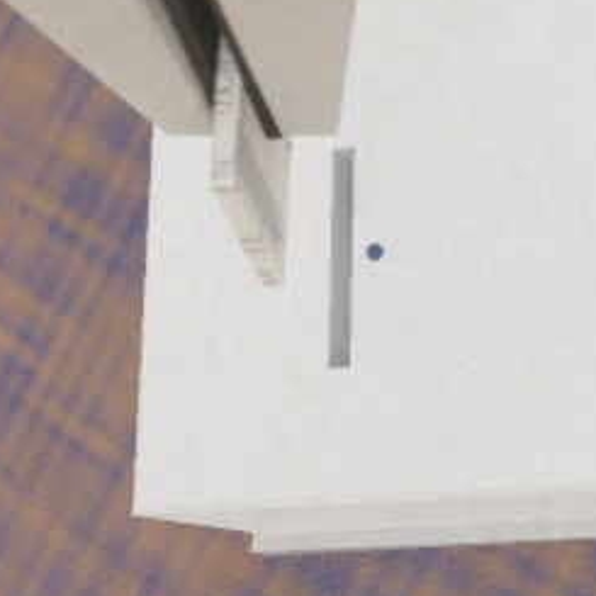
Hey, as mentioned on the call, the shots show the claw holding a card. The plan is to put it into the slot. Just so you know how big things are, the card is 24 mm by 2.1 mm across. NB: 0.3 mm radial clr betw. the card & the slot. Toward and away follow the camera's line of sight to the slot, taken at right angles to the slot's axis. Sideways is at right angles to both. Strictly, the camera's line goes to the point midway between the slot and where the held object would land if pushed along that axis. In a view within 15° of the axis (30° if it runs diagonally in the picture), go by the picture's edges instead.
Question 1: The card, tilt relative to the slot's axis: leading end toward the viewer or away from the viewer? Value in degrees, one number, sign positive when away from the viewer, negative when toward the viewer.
17
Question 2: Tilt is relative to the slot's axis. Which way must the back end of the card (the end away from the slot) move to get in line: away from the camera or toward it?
Away from the camera
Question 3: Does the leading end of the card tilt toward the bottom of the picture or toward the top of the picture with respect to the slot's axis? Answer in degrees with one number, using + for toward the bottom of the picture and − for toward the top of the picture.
13
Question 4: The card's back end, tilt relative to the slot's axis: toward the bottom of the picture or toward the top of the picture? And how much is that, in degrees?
13 degrees up
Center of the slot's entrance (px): [341, 255]
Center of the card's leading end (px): [280, 173]
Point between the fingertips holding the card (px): [256, 108]
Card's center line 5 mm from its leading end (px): [273, 156]
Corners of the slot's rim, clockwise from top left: [332, 148], [354, 146], [350, 367], [327, 369]
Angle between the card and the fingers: 0 degrees
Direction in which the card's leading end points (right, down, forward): [0.00, 0.37, 0.93]
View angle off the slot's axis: 30 degrees
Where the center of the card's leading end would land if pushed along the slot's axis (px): [353, 209]
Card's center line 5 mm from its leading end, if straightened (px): [255, 161]
